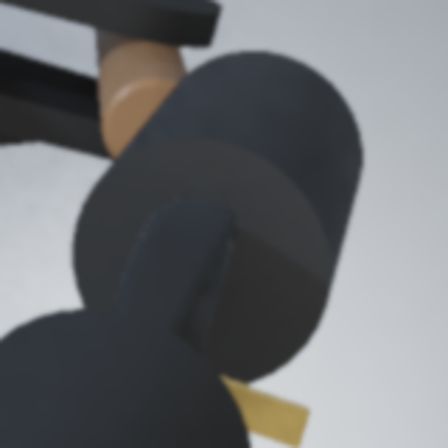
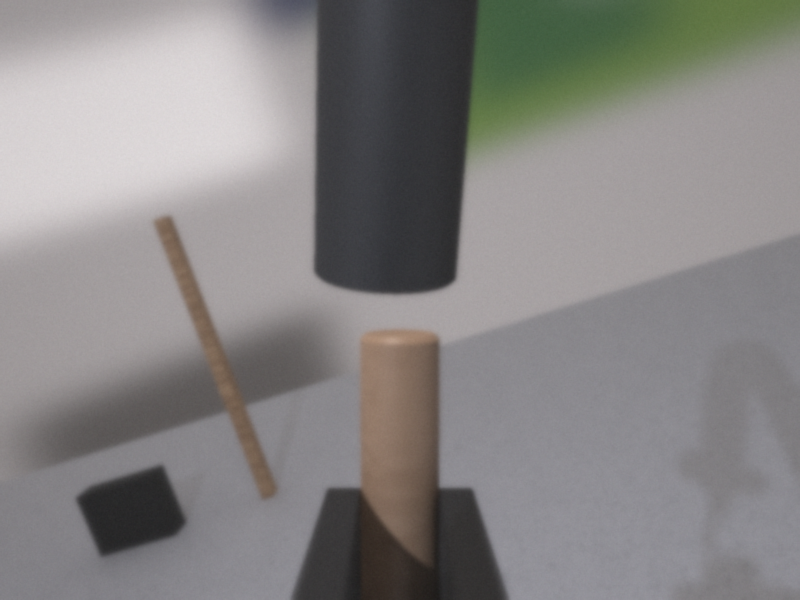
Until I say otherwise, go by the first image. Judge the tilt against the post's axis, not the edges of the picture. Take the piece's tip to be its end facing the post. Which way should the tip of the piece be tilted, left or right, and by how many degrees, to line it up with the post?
Left, 13 degrees
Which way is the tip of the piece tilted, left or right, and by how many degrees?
Right, 13 degrees
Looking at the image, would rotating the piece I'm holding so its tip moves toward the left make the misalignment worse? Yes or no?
No
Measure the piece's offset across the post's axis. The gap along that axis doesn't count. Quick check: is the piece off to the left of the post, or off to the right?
It's off to the right.
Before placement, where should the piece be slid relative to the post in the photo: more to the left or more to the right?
It should be slid more to the left.
